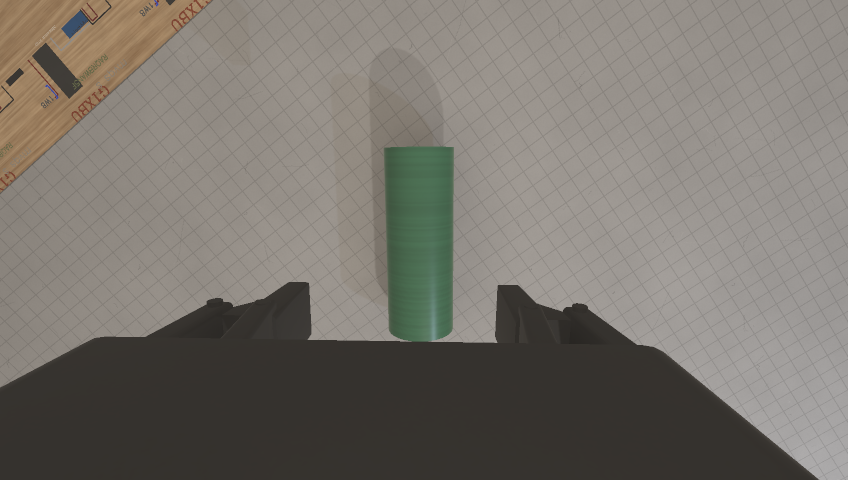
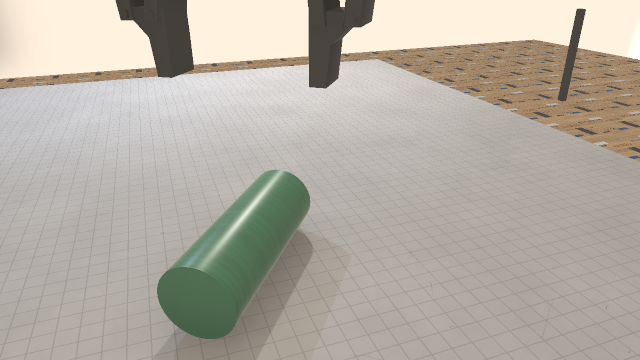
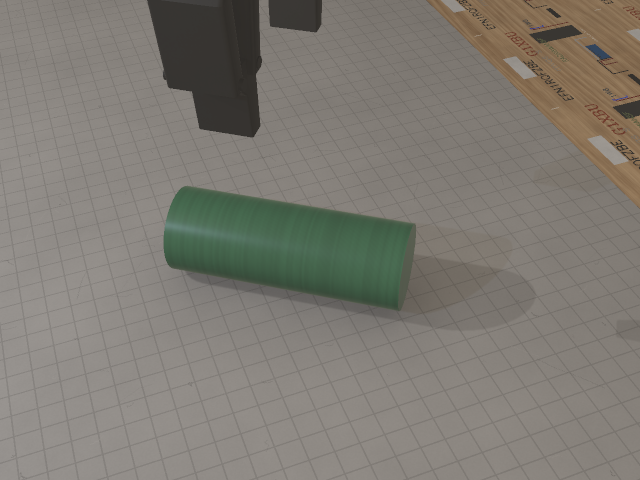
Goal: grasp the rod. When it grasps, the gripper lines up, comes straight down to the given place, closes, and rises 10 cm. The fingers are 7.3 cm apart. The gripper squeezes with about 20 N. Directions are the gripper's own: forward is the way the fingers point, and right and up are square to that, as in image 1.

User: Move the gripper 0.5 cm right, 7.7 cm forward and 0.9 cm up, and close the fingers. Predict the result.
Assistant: It slips out of the fingers as they lift.

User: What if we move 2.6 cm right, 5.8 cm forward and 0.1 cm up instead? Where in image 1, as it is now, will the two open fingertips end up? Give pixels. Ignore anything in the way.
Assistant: (390, 267) and (527, 269)
